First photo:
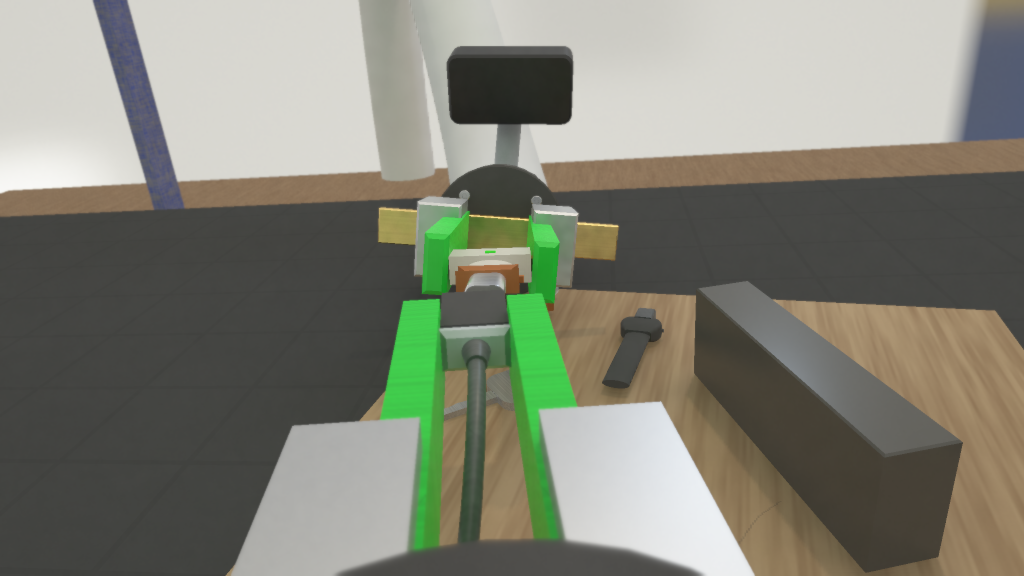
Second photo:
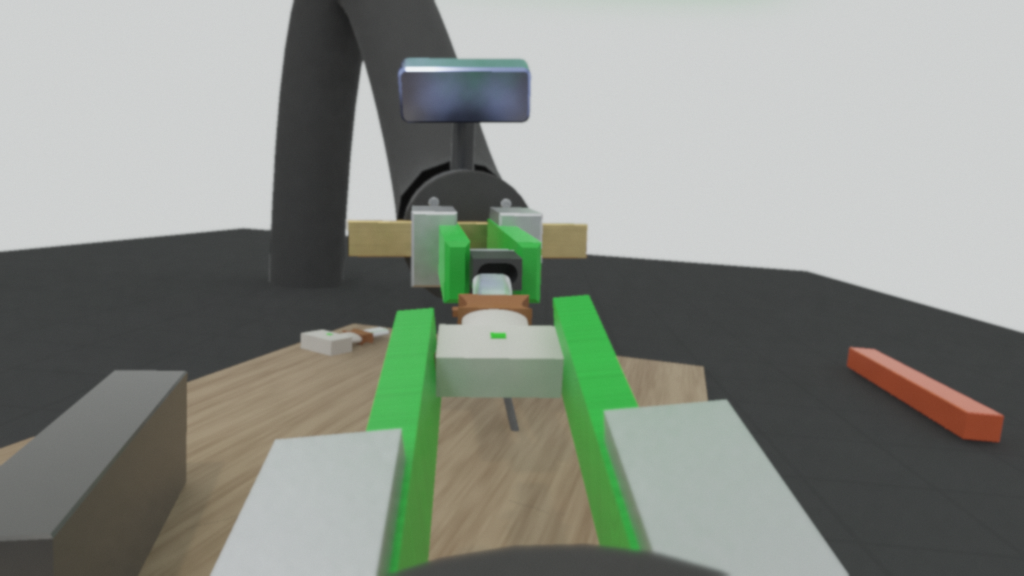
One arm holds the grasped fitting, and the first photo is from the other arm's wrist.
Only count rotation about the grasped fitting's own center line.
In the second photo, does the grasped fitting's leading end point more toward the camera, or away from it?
away
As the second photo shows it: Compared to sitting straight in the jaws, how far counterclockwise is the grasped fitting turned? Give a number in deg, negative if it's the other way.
-6
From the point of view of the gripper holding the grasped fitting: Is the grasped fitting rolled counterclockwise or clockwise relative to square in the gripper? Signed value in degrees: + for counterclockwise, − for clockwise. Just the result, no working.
-6
